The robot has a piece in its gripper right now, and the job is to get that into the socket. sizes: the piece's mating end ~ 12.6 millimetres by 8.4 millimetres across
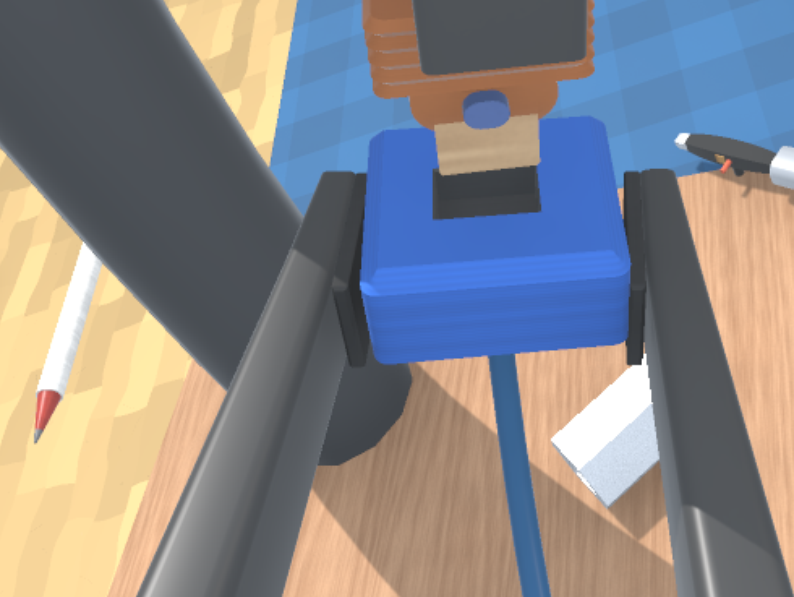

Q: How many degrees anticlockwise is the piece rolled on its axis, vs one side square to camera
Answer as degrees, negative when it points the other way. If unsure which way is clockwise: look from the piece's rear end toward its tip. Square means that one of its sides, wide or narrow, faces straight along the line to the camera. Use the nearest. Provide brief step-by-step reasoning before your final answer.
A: Across its tip, its midline runs from (440, 154) to (533, 144)
Square to the camera, that would run from (440, 153) to (533, 145)
So it's rolled about 2° anticlockwise
Answer: 2
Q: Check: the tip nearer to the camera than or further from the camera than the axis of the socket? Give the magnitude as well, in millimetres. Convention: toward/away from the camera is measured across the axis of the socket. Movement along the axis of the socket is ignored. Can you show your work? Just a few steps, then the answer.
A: Tip at (487, 149), socket at (485, 189)
Gap along the axis ≈ 9.5 mm
Pushed straight in, it lands at (491, 203)
Its miss has a component of 13.8 px nearer to the camera
Scale that way ≈ 5.07 px/mm
Offset = 13.8 / 5.07 = 2.7 mm
Answer: nearer, 2.7 mm
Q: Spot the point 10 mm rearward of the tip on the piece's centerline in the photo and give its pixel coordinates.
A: (482, 88)
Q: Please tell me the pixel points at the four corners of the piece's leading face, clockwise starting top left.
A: (438, 134), (529, 125), (537, 164), (442, 175)
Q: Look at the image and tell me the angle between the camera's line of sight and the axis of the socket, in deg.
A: 47 degrees
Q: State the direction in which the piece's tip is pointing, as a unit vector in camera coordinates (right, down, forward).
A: [0.01, 0.76, 0.65]
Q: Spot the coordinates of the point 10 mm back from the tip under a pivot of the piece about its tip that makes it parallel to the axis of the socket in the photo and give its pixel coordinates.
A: (482, 88)
